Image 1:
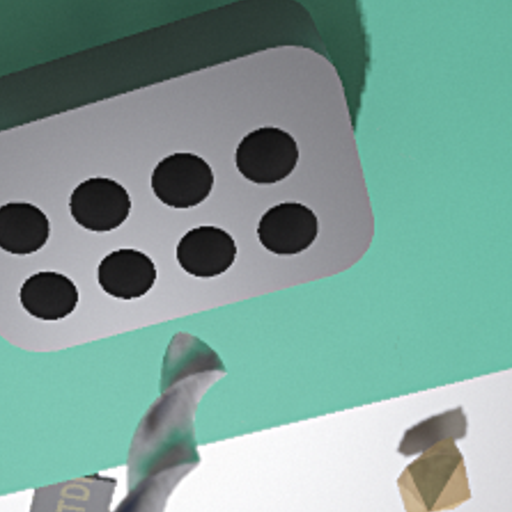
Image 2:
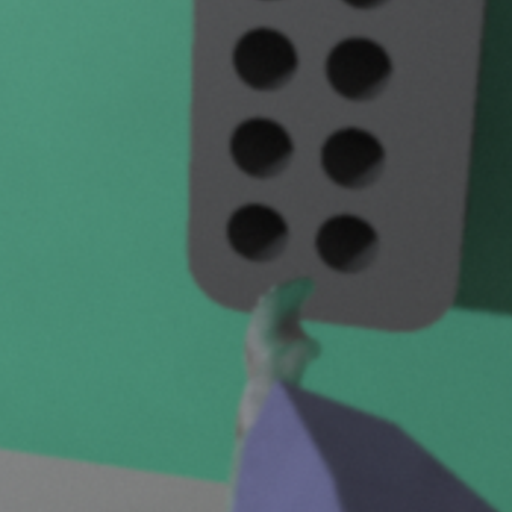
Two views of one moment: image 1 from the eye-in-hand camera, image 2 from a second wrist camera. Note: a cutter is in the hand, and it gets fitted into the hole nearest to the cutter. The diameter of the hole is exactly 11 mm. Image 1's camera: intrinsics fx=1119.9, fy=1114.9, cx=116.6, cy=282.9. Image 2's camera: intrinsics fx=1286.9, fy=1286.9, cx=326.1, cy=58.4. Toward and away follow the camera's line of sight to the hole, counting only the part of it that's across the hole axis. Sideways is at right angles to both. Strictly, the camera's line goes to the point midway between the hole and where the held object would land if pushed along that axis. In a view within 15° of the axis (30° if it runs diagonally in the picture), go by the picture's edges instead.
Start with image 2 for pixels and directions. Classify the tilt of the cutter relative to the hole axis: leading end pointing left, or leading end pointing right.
Left

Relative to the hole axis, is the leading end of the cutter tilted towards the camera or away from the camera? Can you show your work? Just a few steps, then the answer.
Leading end at x=285, y=298
20 mm back along its center line: x=283, y=355
If it were straight, that would be at x=249, y=380
The difference has a component of 33.3 px towards the camera
At about 7.79 px/mm, that's 33.3 / 7.79 = 4.3 mm
Its tail end leans asin(4.3 / 20) = 12° that way, so its leading end points away from the camera
So: Away
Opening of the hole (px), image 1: x=182, y=180
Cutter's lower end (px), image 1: x=198, y=353
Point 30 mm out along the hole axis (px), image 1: x=191, y=267
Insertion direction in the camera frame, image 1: [0.00, -0.52, 0.85]
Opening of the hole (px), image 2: x=352, y=158
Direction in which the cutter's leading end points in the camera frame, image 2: [-0.02, -0.13, 0.99]
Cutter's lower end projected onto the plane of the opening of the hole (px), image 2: x=347, y=155
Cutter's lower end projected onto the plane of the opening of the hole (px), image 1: x=181, y=186

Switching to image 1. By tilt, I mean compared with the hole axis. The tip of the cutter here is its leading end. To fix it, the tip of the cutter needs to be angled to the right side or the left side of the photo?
It needs to be angled to the left side.

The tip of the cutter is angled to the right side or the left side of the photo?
It is angled to the right side.
